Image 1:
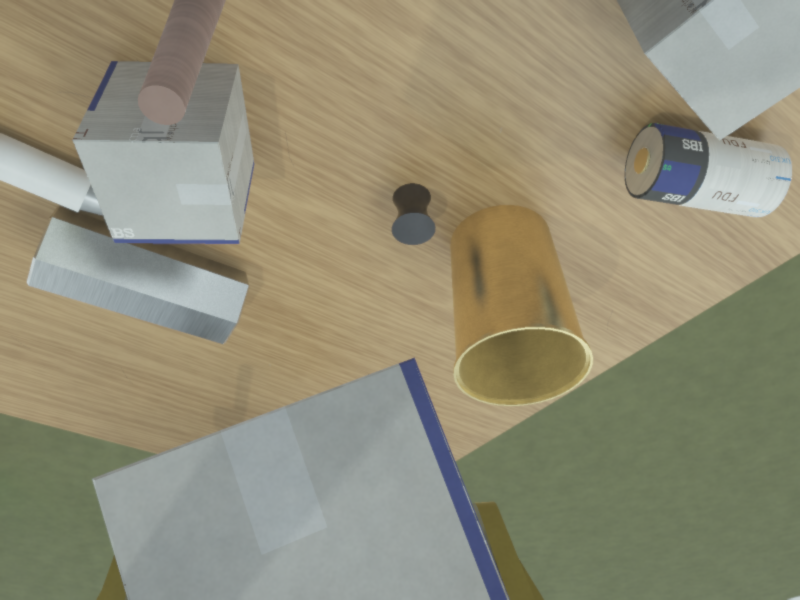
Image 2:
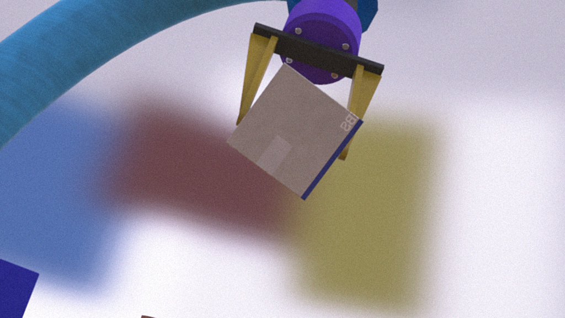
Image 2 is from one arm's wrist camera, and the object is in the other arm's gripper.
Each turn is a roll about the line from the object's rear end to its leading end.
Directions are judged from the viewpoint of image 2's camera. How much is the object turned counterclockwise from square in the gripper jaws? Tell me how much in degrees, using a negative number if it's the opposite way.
-18

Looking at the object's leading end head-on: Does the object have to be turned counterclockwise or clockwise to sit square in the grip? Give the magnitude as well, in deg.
Counterclockwise, 18°
